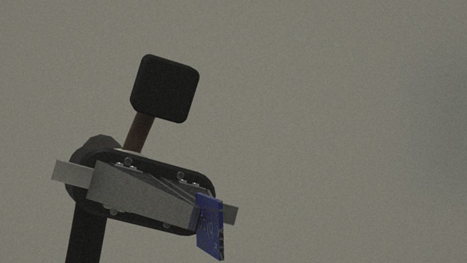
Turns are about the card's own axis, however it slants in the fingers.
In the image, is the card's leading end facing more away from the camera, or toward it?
toward
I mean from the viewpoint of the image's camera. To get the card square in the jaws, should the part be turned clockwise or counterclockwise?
clockwise
